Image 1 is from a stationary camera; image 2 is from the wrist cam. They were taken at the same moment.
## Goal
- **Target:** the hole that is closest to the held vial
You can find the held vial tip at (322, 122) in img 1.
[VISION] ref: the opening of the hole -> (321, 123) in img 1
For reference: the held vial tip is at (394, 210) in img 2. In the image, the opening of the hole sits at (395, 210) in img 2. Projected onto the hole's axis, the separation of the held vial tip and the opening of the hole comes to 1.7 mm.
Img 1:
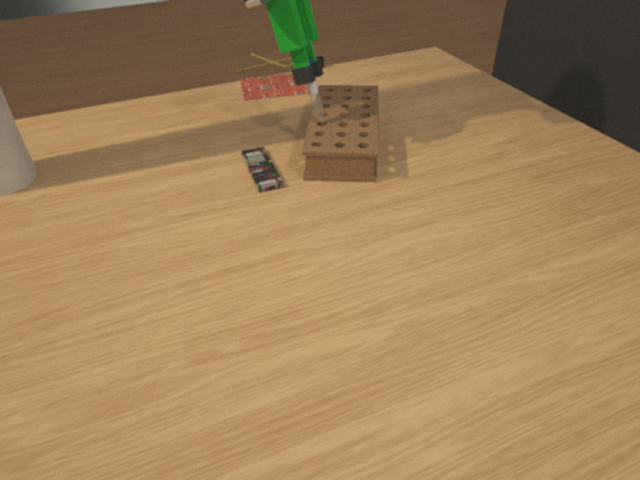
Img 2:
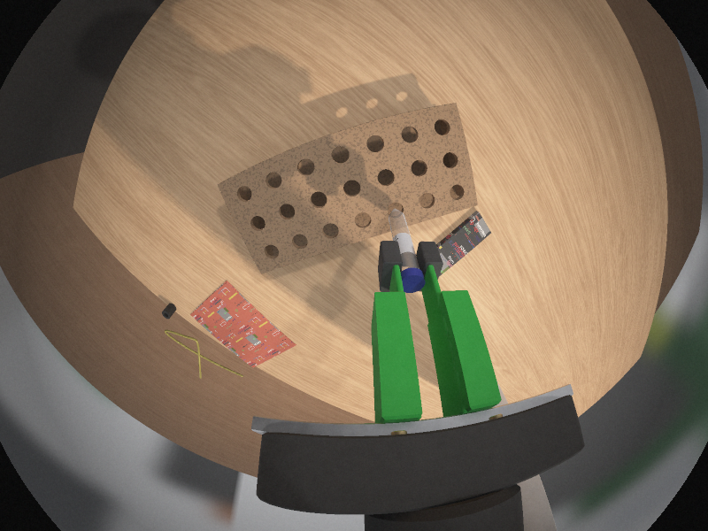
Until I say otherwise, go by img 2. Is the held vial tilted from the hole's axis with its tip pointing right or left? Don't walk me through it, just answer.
Right

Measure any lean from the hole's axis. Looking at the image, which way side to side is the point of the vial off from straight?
Right

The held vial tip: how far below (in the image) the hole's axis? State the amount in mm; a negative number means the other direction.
0

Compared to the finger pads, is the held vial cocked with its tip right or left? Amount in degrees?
0°

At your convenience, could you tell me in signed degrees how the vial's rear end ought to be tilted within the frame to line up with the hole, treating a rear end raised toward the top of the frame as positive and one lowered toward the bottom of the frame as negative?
+17°

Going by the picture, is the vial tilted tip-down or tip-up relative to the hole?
tip-up
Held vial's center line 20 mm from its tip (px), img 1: (317, 106)
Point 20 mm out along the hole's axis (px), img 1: (321, 108)
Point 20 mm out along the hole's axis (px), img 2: (401, 217)
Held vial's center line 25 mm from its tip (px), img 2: (399, 229)
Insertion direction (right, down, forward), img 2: [-0.04, -0.46, 0.89]
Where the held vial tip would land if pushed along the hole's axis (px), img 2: (394, 209)
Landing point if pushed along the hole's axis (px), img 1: (322, 123)
